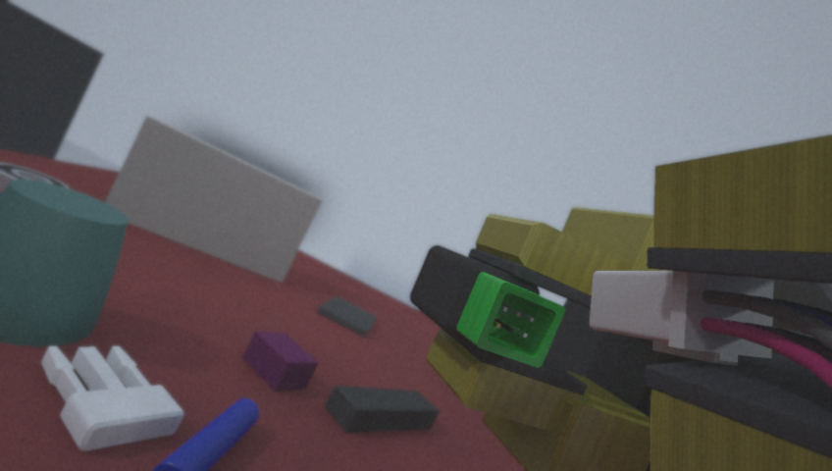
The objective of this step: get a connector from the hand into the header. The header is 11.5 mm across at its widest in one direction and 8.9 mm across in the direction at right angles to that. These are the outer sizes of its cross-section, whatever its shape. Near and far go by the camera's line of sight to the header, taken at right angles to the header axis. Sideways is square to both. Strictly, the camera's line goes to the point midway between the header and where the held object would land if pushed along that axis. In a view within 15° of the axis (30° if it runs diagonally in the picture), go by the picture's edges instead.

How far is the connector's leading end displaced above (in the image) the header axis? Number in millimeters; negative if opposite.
9.9
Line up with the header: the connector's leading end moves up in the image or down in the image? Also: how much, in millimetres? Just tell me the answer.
down, 9.9 mm
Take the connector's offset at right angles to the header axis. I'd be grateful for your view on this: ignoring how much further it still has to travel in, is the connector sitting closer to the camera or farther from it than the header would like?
farther
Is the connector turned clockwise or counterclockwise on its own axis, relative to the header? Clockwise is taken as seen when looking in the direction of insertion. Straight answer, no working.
counterclockwise
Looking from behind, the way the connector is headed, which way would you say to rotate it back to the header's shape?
Clockwise.
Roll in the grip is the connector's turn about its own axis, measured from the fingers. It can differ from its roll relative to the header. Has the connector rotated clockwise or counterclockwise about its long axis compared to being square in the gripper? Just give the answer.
clockwise
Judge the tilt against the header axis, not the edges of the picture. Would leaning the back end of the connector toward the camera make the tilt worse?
Yes
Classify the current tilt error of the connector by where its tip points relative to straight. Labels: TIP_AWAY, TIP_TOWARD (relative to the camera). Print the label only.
TIP_AWAY
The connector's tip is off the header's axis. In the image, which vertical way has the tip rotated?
Down
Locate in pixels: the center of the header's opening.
(522,326)
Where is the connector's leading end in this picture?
(621,303)
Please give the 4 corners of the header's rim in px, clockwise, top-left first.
(506,291), (557,312), (537,359), (485,341)
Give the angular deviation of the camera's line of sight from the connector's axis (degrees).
41°
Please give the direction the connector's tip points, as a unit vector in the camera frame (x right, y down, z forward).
[-0.26, 0.08, 0.96]
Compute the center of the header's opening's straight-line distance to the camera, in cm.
7.9 cm
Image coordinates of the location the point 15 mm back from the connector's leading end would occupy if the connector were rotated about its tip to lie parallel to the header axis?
(721,339)
